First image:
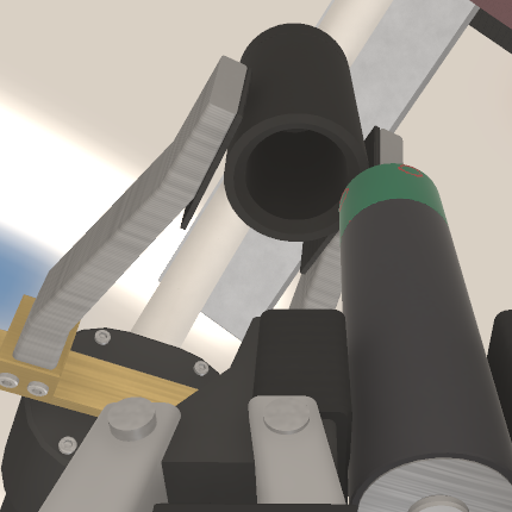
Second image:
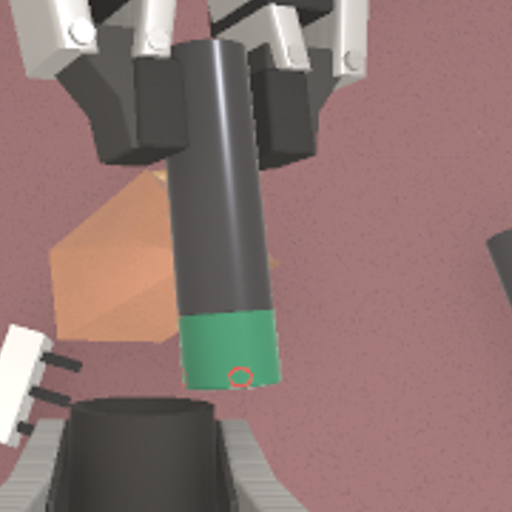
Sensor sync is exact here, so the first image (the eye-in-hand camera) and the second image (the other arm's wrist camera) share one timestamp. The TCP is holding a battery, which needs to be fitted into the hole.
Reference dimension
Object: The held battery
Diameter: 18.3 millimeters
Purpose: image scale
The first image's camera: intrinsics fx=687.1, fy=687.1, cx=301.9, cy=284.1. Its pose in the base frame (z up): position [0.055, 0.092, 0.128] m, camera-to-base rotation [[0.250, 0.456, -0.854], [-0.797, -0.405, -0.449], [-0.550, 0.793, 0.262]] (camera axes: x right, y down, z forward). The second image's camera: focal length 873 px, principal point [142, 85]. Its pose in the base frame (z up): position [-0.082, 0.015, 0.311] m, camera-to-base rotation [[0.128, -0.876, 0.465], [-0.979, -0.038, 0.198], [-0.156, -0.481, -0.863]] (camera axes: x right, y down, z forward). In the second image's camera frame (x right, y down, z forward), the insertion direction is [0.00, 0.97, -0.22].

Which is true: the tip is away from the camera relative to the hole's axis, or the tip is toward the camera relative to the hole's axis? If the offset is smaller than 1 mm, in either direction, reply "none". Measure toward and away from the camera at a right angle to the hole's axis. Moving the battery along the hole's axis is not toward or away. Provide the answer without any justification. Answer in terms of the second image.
away

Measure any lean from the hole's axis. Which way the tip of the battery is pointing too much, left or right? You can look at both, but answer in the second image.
It points too much to the right.

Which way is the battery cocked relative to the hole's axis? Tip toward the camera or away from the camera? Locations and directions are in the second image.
toward

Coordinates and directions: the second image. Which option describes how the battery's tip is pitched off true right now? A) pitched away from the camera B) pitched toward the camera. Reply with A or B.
B
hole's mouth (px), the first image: [297, 181]
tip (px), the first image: [389, 208]
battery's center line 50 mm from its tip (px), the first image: [421, 408]
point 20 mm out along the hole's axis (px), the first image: [299, 246]
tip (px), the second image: [232, 385]
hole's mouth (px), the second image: [142, 405]
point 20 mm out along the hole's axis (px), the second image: [142, 291]
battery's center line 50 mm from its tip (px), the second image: [208, 122]
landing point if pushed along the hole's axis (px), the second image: [232, 402]
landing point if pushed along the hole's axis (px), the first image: [387, 200]
